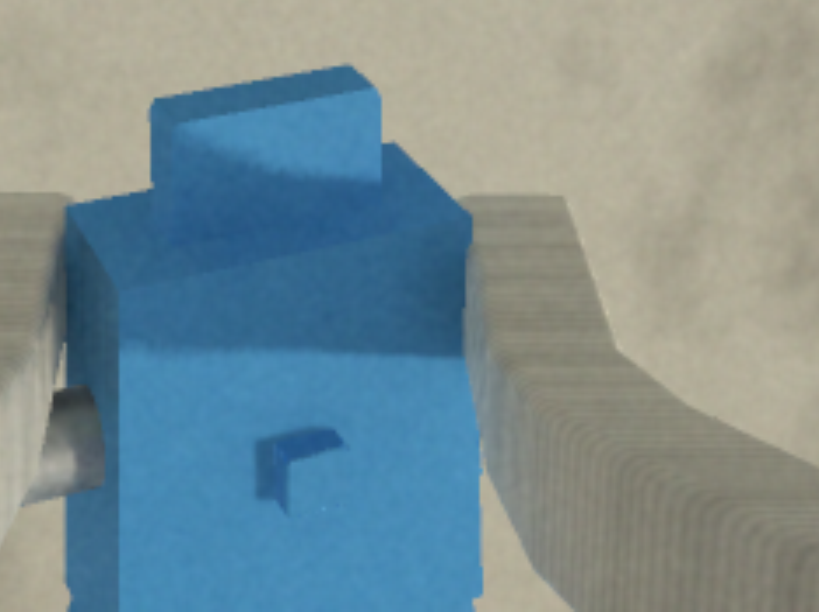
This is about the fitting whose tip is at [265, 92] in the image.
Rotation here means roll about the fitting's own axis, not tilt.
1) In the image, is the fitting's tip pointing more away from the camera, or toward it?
Toward
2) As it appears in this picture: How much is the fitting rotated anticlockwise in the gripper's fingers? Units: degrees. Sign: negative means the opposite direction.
+22
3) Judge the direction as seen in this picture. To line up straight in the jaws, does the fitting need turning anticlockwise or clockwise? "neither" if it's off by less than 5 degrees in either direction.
Clockwise
